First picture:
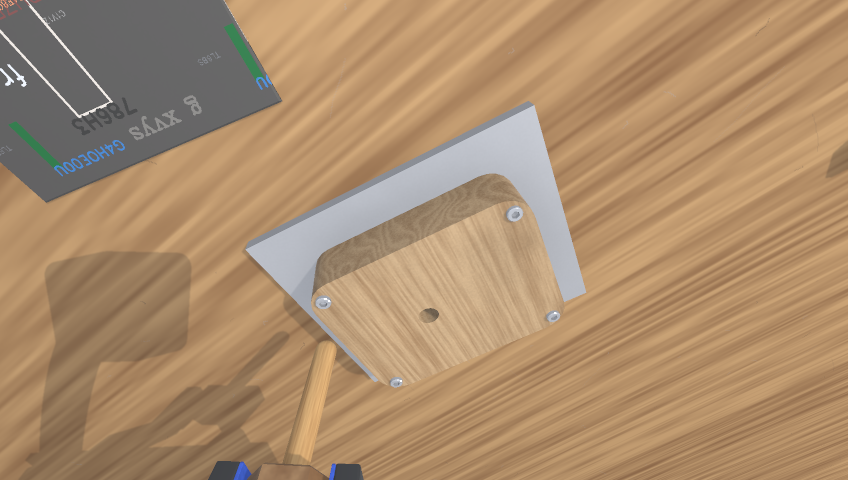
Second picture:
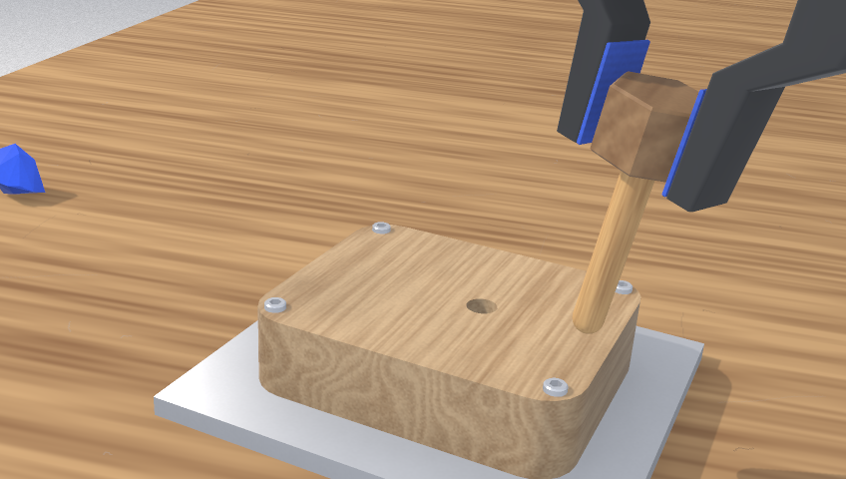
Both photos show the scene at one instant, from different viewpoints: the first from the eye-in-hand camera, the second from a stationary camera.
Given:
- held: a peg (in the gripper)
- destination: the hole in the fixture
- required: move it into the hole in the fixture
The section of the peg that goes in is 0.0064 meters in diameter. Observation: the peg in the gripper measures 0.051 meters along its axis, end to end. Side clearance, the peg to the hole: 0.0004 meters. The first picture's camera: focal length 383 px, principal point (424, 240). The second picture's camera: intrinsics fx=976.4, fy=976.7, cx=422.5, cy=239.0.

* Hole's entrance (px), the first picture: (428, 315)
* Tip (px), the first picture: (328, 342)
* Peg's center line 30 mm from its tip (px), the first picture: (301, 442)
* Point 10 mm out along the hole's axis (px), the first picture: (433, 337)
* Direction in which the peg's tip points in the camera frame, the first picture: [0.02, -0.61, 0.79]
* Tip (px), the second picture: (584, 330)
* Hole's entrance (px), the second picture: (481, 306)
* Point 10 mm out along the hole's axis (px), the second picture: (485, 267)
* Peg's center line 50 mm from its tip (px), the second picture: (663, 100)
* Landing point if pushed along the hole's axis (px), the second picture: (577, 375)
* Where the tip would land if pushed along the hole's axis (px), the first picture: (329, 317)
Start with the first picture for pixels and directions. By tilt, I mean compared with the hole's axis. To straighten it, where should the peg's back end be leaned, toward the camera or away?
It should be leaned toward the camera.
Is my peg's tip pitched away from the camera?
No.
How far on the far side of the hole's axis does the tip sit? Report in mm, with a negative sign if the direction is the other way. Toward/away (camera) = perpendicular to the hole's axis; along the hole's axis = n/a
-4
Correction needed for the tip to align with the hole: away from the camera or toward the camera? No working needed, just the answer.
Away
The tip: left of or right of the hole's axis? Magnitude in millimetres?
Left, 33 mm
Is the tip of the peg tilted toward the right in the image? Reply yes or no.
yes
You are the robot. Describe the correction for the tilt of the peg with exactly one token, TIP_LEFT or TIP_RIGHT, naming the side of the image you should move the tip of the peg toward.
TIP_LEFT
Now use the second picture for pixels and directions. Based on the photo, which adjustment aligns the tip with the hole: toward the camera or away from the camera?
Away
